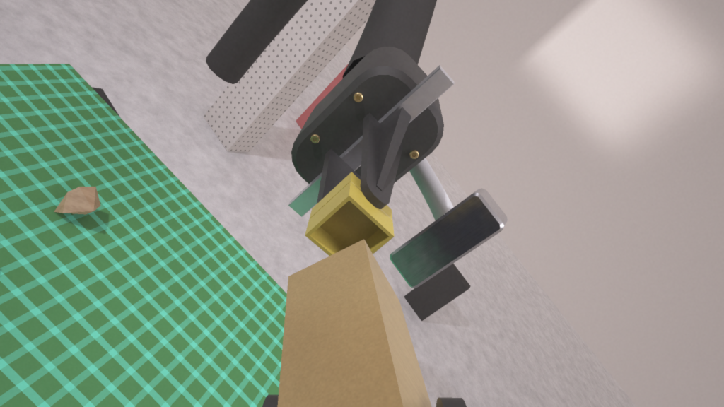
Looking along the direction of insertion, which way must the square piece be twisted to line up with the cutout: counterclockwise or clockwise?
counterclockwise
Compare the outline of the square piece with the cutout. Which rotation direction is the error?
Clockwise
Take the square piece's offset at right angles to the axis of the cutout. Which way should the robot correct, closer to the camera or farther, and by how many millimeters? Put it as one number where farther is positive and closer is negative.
+23.4 mm
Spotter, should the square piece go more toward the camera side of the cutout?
No
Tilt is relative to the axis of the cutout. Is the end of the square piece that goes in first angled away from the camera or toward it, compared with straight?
away
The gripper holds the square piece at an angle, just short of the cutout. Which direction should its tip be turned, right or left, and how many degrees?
Right, 7 degrees
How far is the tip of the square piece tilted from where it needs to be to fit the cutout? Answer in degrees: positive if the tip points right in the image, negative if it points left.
-7°
